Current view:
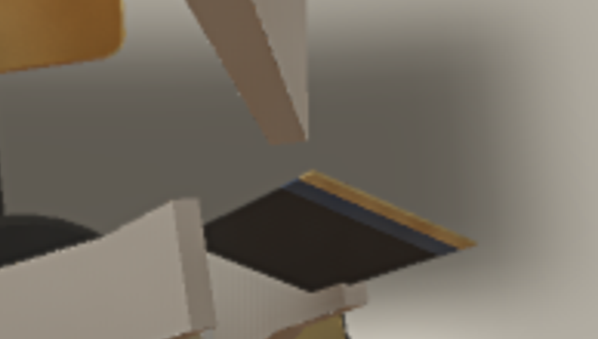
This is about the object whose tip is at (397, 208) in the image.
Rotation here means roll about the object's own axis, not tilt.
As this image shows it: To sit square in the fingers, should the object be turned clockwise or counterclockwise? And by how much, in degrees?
counterclockwise, 28°

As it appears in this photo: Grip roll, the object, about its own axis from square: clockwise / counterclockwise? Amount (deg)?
clockwise, 28°
